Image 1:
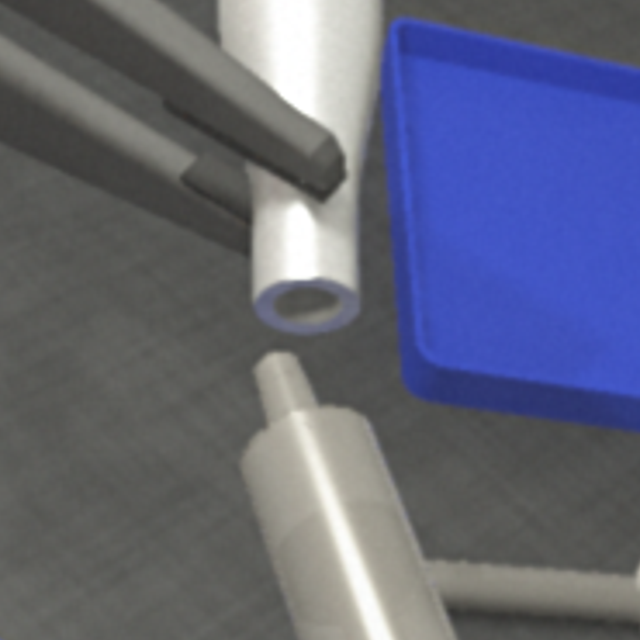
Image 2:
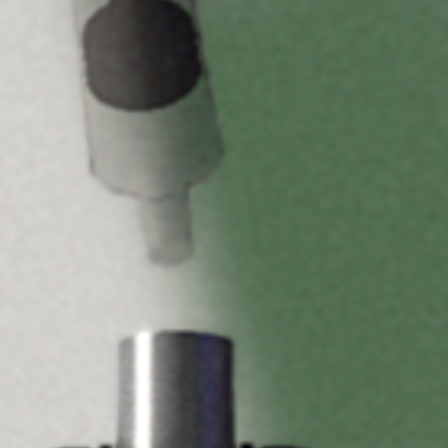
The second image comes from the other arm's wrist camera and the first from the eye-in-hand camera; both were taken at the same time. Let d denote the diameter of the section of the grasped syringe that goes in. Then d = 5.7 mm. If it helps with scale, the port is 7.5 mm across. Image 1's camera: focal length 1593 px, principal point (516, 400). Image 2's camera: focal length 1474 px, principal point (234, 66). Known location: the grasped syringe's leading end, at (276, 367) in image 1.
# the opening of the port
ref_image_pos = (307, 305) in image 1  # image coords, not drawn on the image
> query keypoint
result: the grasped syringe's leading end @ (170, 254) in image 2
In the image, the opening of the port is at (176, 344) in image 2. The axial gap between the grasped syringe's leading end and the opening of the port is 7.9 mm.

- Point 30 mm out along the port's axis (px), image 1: (312, 559)
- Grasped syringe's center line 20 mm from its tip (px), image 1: (331, 517)
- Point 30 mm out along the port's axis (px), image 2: (176, 60)
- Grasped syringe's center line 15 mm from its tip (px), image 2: (152, 132)
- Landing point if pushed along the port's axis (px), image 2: (170, 335)
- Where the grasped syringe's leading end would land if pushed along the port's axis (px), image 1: (275, 304)

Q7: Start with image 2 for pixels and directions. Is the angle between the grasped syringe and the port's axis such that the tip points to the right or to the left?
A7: Right

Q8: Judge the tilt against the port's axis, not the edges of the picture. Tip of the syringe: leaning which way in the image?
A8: Right

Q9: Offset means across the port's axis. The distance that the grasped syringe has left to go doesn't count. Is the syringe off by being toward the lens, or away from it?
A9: Toward the lens, 3 mm.

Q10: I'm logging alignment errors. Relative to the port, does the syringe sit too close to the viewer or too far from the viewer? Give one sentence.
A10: It sits too close to the viewer.

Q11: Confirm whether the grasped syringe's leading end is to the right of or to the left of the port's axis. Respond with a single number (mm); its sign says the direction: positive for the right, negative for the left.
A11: -1

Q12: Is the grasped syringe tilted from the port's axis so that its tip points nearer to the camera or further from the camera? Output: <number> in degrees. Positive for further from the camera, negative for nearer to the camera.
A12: -16

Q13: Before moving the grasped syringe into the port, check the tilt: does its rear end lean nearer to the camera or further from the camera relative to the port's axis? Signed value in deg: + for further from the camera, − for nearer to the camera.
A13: +16

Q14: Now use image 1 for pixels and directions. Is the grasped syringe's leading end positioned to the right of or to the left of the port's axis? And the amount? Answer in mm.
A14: 3 mm left

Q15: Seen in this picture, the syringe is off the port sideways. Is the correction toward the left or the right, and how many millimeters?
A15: Toward the right, 3 mm
